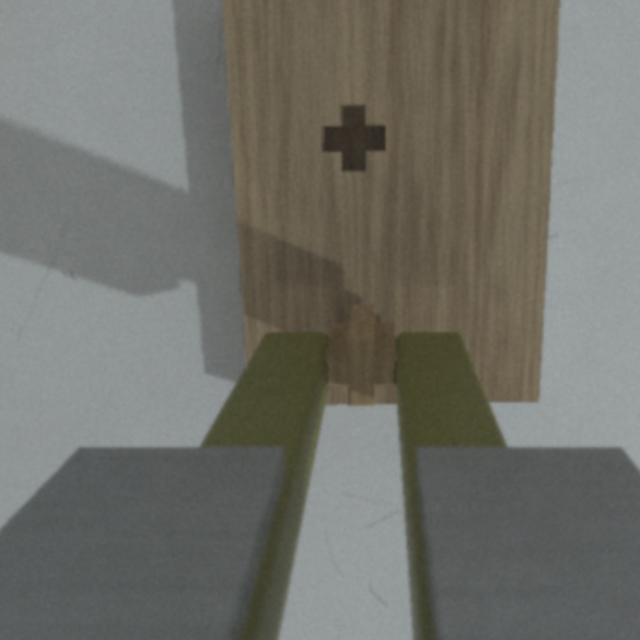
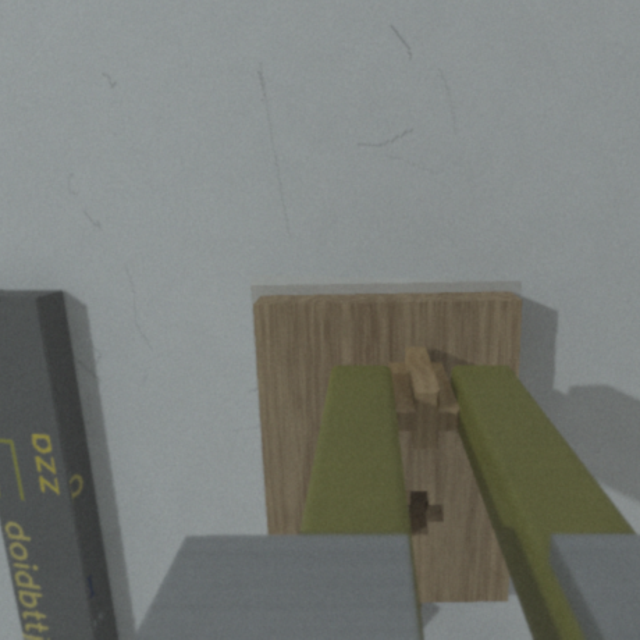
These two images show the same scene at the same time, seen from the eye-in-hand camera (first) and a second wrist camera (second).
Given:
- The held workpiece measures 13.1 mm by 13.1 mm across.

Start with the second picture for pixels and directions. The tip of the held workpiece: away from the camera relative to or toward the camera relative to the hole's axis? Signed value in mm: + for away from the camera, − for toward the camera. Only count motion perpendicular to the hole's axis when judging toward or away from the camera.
-41.0

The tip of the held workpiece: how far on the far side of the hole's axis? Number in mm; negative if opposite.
-41.0

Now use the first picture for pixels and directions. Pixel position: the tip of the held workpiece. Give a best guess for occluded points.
(364, 333)

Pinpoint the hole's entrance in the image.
(353, 138)

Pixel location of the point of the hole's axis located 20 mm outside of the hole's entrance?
(349, 138)

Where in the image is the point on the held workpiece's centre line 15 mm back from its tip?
(362, 352)

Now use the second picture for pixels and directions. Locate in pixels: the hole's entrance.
(419, 513)

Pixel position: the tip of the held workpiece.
(414, 371)

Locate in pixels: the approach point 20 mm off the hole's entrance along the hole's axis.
(426, 563)

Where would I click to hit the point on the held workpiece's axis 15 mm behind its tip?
(420, 393)

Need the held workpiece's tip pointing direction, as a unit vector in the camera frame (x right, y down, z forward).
[0.00, -0.22, 0.97]

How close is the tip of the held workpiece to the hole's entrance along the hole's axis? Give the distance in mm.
1.7 mm

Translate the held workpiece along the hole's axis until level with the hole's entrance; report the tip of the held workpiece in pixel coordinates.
(414, 369)

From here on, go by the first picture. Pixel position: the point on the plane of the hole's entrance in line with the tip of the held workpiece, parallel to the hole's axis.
(364, 331)
